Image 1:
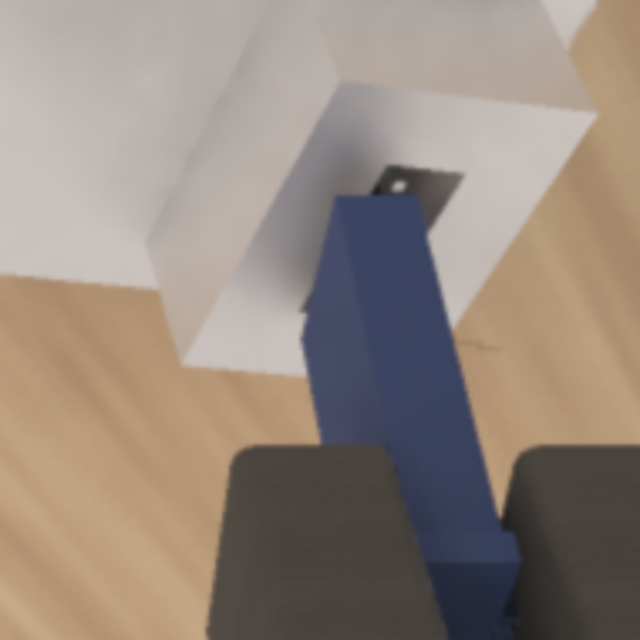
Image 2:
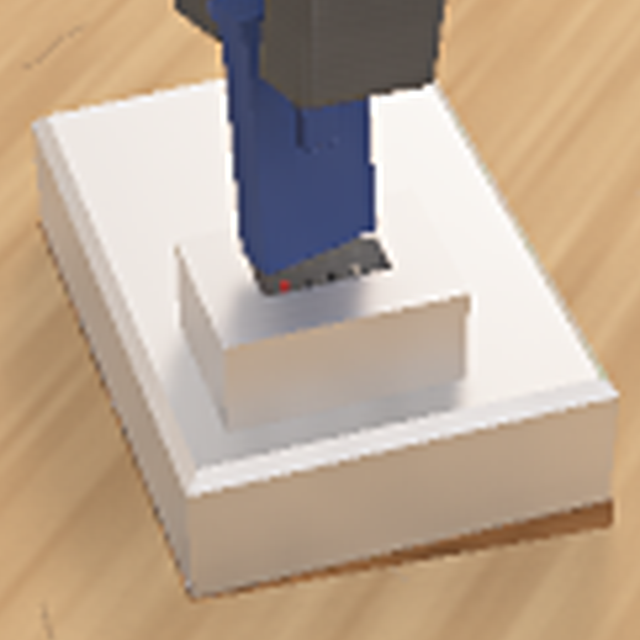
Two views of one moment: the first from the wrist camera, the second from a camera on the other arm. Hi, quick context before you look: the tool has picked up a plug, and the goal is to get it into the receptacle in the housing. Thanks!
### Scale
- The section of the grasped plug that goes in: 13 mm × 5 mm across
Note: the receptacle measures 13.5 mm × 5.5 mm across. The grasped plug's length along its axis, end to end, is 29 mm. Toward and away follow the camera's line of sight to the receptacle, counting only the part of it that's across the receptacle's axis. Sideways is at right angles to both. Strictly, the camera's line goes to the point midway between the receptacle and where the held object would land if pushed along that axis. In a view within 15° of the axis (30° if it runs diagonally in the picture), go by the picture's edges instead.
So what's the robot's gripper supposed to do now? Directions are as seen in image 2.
Swing the plug's tail end 3° to the right and 6° toward the viewer, pivoting on its tip. Twist it 15° clockwise, as seen from its tail end. Move the plug 1.1 mm to the right and 1.6 mm toward the viewer. Then push it straight in.
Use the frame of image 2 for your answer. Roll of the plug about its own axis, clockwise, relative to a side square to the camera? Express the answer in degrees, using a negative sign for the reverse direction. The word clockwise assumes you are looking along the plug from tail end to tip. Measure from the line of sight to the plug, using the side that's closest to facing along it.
-30
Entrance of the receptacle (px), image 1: [380, 245]
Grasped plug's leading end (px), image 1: [356, 265]
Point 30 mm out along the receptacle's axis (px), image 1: [531, 636]
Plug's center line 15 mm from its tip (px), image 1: [397, 450]
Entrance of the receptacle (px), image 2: [320, 266]
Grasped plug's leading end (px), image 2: [309, 244]
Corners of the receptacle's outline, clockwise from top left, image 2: [247, 263], [376, 235], [393, 268], [264, 297]
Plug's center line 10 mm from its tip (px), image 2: [303, 157]
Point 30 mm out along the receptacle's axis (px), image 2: [318, 13]
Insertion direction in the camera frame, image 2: [0.05, 0.66, 0.75]
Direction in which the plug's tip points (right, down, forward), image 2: [0.10, 0.74, 0.67]
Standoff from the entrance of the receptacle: 1.5 mm
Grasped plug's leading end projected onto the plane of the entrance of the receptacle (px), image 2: [309, 255]
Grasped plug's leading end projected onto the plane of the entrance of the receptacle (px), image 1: [349, 248]
